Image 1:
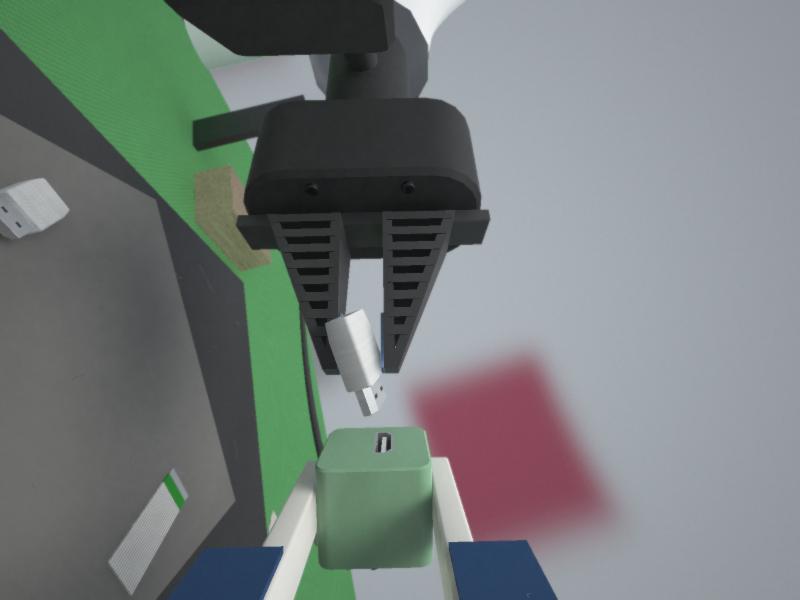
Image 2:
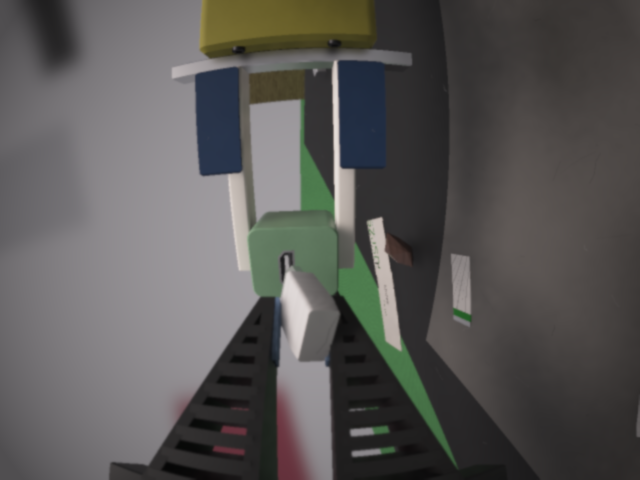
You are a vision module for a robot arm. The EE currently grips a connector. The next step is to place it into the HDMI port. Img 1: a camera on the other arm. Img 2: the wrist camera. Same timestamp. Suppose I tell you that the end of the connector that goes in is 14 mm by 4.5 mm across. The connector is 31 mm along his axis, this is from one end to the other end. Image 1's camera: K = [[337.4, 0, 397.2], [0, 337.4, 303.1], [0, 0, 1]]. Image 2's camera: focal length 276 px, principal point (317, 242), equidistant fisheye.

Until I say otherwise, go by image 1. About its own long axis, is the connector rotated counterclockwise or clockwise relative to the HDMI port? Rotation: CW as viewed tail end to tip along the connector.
Clockwise
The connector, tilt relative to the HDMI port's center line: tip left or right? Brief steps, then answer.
Tip at (376, 405)
30 mm back along its center line: (346, 319)
If it were straight, that would be at (374, 314)
The difference has a component of 28.6 px left
At about 3.11 px/mm, that's 28.6 / 3.11 = 9.2 mm
Its tail end leans asin(9.2 / 30) = 18° that way, so its tip points right
Final answer: Right
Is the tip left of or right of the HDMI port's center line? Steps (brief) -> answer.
Tip at (376, 405), HDMI port at (383, 442)
Gap along the axis ≈ 12.2 mm
Pushed straight in, it lands at (377, 442)
Its miss has a component of 5.8 px left
Scale that way ≈ 3.04 px/mm
Offset = 5.8 / 3.04 = 1.9 mm
Final answer: Left
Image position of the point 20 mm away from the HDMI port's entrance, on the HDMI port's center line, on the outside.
(382, 382)
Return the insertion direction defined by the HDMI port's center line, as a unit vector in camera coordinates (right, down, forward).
[0.02, 1.00, 0.05]
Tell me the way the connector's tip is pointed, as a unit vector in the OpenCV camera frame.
[0.33, 0.94, 0.07]
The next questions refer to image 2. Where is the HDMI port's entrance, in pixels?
(287, 269)
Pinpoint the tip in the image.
(289, 284)
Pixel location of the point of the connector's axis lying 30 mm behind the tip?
(316, 334)
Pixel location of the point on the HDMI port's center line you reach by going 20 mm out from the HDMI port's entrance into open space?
(281, 296)
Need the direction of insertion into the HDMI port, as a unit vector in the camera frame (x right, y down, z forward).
[-0.01, -0.32, 0.95]
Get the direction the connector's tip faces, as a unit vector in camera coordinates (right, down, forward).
[-0.31, -0.28, 0.91]
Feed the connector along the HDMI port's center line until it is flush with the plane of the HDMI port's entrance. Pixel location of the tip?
(292, 269)
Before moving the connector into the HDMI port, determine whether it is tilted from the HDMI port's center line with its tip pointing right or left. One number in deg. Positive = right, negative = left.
-17
